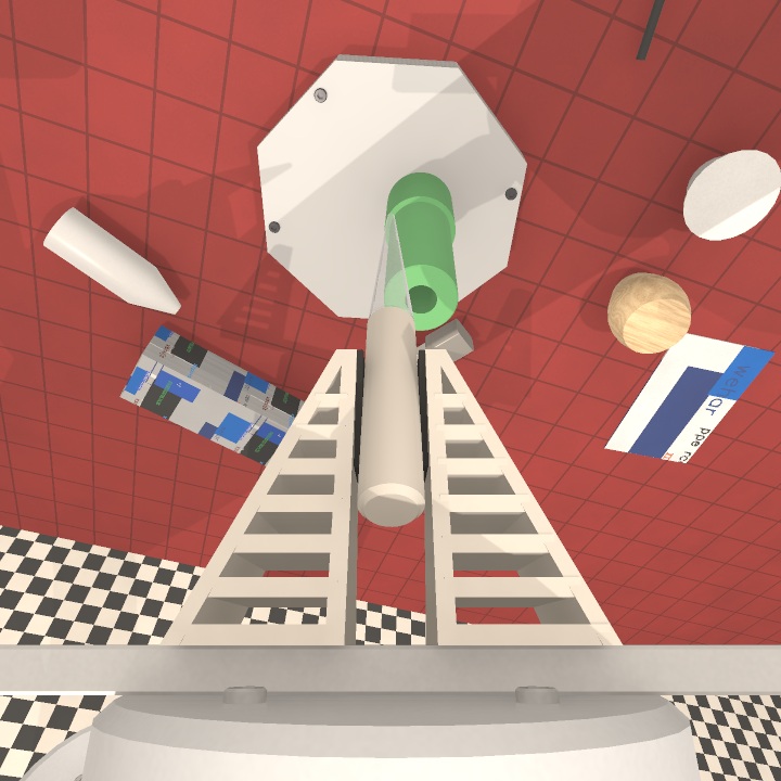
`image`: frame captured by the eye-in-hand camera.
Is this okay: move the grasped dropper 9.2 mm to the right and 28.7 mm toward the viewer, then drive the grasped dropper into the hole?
Not yet. That move goes the wrong way. Tilt the grasped dropper's back end 2° toward the viewer, pivoting on its tip. Shift the grasped dropper 9.2 mm to the right and 28.7 mm away from the viewer. Then push it straight in.
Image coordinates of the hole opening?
[420, 299]
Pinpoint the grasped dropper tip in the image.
[391, 216]
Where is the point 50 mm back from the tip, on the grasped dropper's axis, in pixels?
[391, 321]
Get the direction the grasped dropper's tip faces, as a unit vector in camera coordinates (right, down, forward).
[0.00, -0.67, 0.75]
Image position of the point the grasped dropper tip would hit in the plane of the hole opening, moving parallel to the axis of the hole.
[391, 207]
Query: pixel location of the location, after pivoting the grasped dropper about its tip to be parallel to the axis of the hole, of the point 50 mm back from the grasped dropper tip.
[382, 313]
